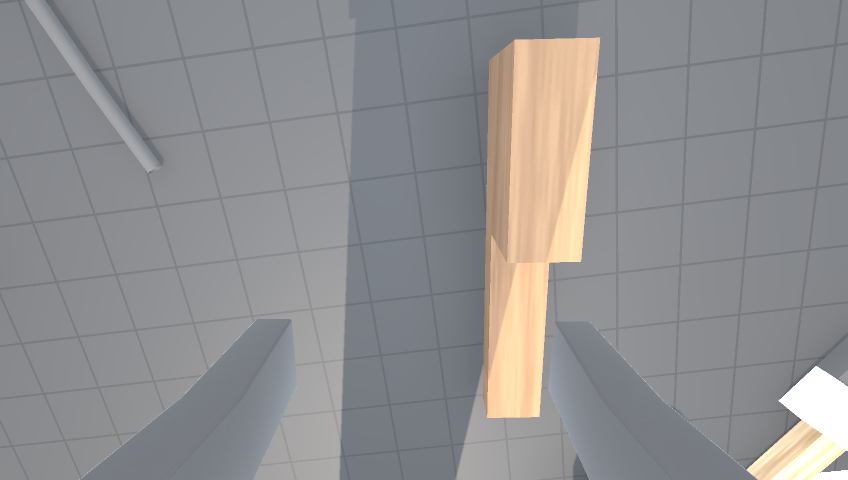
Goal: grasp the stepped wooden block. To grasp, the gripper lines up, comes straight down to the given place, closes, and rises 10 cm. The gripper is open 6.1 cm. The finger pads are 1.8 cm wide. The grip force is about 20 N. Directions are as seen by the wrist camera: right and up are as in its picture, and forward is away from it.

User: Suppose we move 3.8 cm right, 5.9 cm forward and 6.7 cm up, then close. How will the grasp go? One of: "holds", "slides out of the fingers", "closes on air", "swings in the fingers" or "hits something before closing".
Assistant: holds

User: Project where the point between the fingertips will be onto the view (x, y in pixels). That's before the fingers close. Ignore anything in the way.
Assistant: (525, 133)

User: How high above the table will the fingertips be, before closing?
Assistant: 3.2 cm
